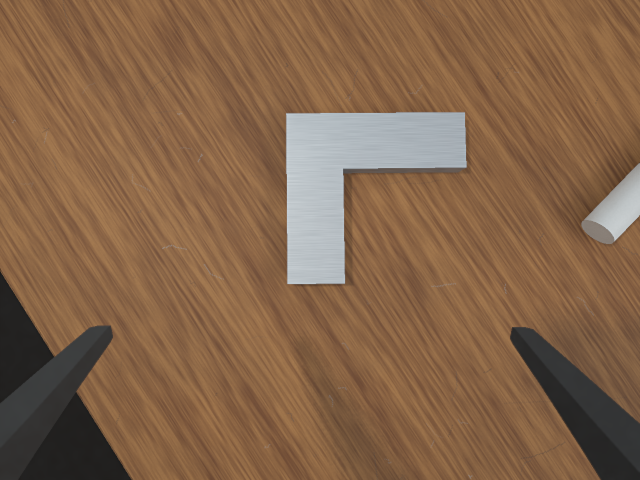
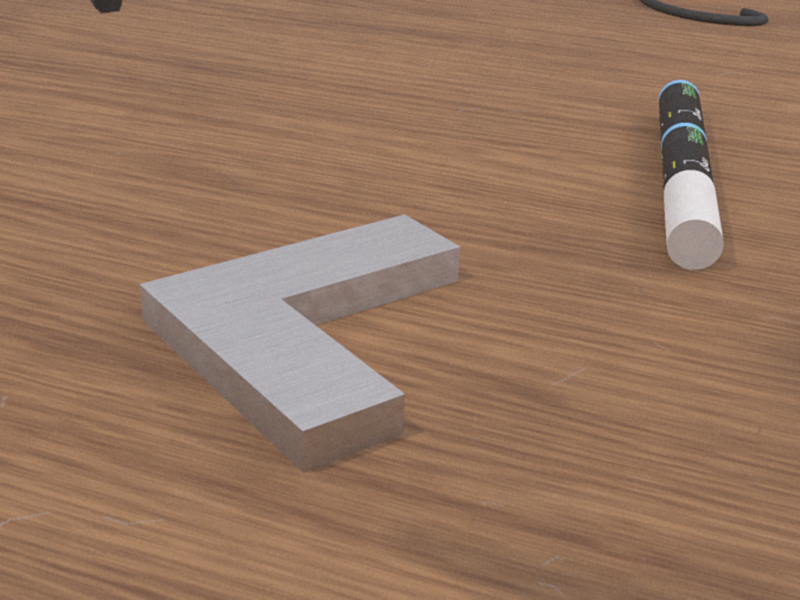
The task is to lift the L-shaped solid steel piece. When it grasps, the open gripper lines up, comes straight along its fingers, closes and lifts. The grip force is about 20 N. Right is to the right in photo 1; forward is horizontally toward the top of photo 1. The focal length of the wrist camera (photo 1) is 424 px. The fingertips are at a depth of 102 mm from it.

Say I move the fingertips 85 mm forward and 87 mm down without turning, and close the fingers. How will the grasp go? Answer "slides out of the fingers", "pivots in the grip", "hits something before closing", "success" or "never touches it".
never touches it
